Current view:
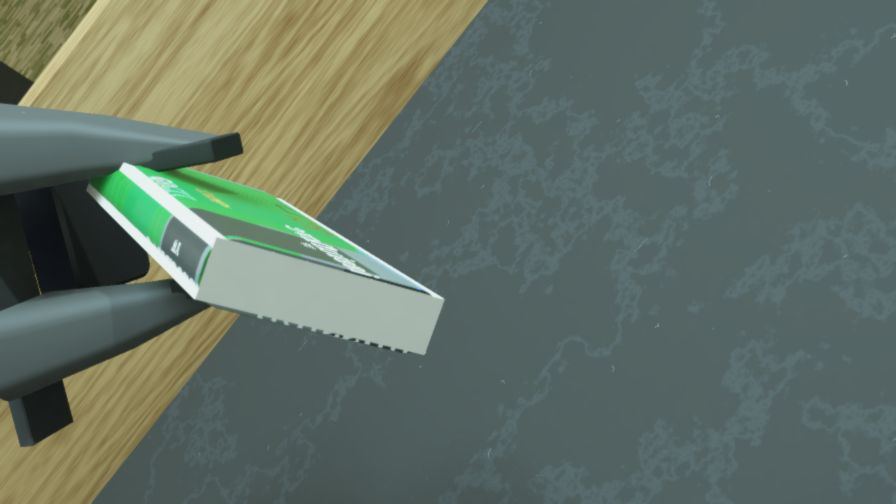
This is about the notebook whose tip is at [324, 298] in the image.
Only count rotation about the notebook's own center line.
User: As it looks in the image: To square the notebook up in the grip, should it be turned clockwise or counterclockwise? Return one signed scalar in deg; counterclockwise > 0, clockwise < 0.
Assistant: 29
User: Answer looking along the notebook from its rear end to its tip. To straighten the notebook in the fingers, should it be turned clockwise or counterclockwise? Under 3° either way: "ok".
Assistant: clockwise
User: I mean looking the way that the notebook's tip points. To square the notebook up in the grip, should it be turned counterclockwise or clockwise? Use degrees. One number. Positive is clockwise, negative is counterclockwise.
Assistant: 29
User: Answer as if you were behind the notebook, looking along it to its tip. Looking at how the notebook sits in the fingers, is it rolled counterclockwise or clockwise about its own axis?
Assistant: counterclockwise
